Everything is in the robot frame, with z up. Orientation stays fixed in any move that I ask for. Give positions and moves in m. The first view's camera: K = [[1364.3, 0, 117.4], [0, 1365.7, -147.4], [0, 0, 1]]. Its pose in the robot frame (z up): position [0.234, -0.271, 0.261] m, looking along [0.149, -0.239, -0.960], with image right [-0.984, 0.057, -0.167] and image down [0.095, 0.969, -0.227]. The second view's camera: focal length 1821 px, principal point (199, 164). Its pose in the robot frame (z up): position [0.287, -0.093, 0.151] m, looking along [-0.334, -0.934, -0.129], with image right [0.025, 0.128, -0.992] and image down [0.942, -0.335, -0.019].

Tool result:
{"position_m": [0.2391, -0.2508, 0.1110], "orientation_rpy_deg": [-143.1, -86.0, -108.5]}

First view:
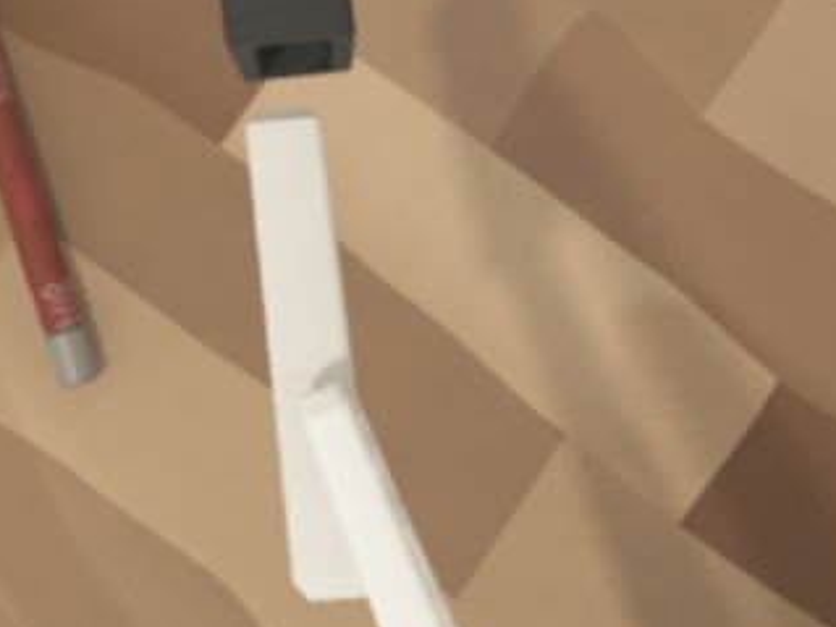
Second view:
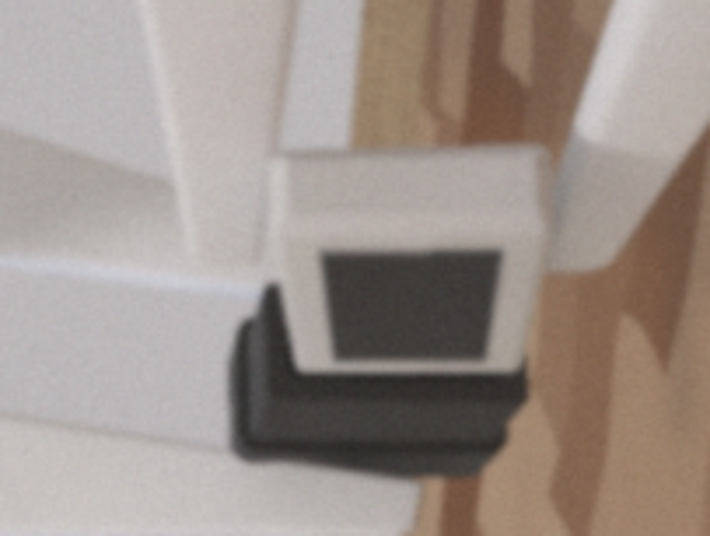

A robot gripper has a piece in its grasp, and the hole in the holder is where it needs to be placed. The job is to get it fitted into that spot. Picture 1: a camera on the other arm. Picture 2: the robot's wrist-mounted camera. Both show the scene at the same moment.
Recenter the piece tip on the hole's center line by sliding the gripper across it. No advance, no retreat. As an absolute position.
[0.2370, -0.2509, 0.1108]

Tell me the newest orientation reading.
[-143.1, -86.0, -108.5]
